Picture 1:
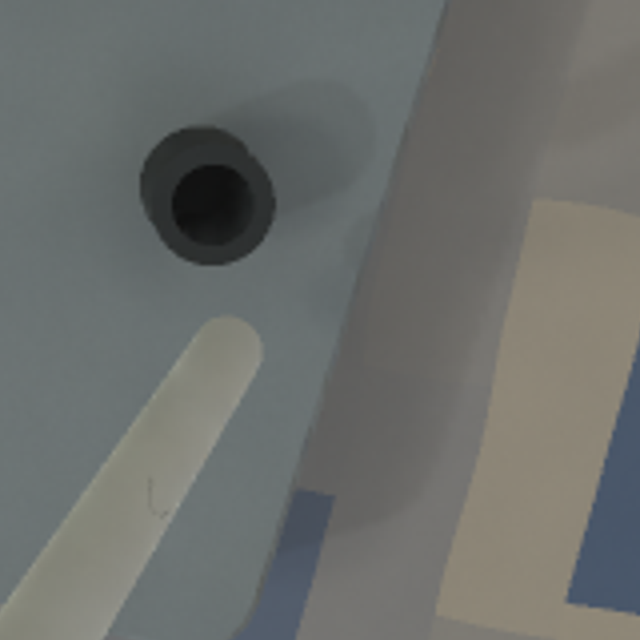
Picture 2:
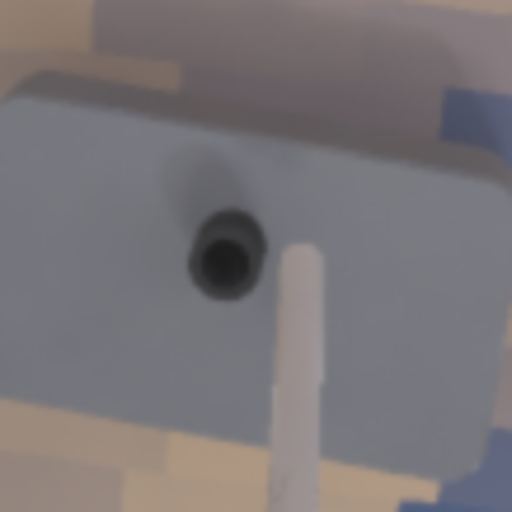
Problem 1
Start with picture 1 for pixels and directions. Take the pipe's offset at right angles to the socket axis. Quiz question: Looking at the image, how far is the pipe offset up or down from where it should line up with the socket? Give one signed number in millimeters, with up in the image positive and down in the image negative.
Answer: -13.6 mm
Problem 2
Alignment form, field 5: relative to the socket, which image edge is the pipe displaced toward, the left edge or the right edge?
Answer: Right edge
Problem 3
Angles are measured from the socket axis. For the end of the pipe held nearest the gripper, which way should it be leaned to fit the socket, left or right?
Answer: right
